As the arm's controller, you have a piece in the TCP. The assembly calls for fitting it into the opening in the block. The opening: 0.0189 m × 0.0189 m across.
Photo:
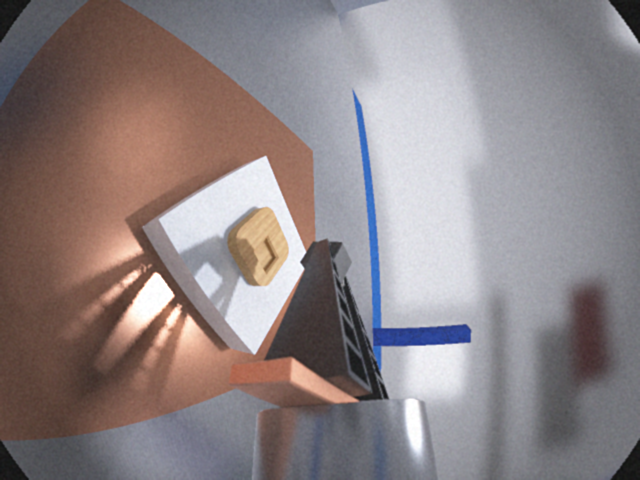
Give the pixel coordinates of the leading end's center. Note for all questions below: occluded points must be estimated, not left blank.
(311, 260)

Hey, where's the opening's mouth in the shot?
(267, 254)

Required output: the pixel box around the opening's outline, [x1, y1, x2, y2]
[255, 237, 277, 272]

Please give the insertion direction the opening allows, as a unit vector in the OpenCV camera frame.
[-0.90, 0.11, 0.43]

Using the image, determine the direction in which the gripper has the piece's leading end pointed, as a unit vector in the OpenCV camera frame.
[-0.80, -0.02, 0.60]

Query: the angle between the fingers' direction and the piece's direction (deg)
60°

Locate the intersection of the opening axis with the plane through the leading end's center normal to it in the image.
(314, 250)

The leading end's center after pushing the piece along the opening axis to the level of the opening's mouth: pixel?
(264, 264)

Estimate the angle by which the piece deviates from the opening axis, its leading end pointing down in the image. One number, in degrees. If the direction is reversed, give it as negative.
-7

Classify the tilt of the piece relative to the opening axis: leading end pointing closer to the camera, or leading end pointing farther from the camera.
Farther

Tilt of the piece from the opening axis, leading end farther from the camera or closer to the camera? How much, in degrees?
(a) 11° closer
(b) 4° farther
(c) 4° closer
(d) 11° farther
d

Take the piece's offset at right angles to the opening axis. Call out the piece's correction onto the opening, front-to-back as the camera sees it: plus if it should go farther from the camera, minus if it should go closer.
+4.7 mm

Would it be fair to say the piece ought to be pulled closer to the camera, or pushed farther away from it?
pushed

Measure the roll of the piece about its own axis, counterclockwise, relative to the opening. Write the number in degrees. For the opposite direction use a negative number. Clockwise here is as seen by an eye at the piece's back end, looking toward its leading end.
11

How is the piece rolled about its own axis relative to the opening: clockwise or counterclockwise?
Counterclockwise

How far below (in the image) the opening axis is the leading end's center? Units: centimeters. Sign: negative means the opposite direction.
0.70

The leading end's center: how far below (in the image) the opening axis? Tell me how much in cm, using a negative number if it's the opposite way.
0.70
